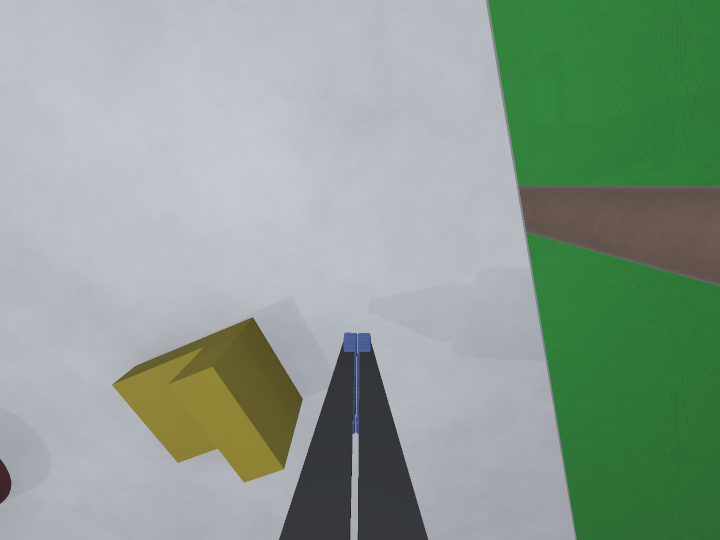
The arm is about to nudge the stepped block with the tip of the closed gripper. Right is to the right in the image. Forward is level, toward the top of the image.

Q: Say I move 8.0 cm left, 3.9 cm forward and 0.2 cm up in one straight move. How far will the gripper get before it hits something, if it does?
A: All the way

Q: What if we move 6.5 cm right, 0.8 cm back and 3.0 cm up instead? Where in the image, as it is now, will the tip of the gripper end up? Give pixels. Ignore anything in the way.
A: (533, 400)
